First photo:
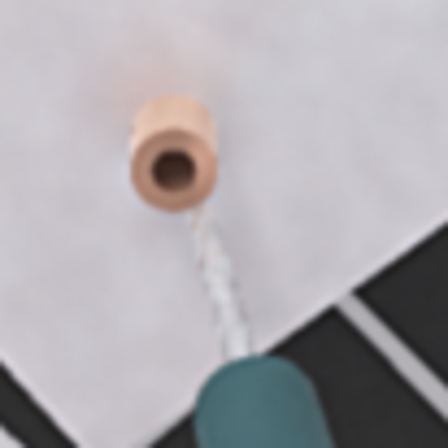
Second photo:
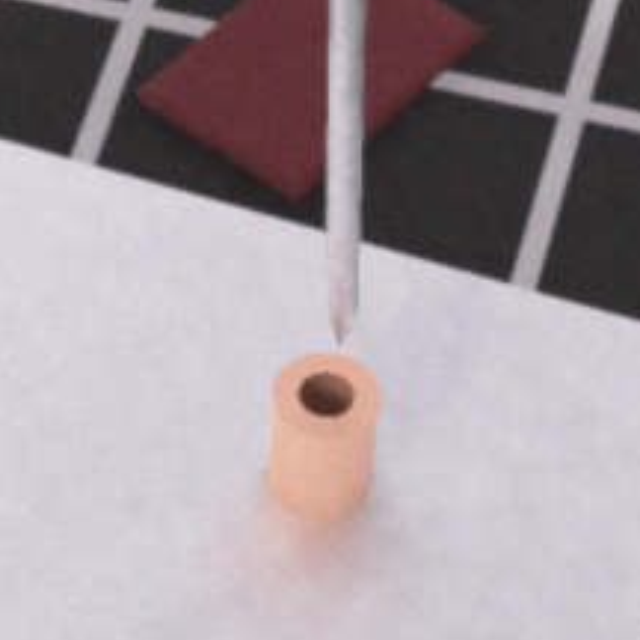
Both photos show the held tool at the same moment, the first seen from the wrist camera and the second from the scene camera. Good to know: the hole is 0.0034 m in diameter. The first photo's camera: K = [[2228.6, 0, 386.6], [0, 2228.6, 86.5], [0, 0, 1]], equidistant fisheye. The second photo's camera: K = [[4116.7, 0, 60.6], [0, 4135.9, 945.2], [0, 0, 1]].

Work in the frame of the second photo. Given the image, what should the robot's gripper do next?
Swing the held tool's rear end 3° to the right and 4° toward the viewer, pivoting on its tip. Move the held tool 0.5 mm to the left and 2.7 mm toward the viewer. Then push it straight in.
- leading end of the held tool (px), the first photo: (198, 204)
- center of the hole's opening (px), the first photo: (173, 170)
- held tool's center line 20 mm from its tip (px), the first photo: (228, 314)
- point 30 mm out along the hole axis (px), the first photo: (173, 341)
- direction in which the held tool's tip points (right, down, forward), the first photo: [-0.18, -0.31, 0.94]
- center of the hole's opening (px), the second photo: (326, 394)
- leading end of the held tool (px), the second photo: (340, 344)
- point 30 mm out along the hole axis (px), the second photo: (363, 33)
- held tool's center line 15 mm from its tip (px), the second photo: (344, 156)
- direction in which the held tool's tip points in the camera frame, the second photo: [0.04, 0.59, 0.81]
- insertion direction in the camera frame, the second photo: [-0.01, 0.53, 0.85]
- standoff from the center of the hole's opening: 1.5 mm
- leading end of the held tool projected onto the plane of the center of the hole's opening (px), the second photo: (338, 360)
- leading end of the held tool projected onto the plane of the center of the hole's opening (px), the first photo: (198, 197)

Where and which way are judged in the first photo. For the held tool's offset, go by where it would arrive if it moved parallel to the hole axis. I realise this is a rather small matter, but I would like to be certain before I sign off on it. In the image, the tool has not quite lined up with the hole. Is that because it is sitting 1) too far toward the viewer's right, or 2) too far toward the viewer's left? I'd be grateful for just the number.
1

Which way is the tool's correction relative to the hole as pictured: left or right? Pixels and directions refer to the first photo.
Left
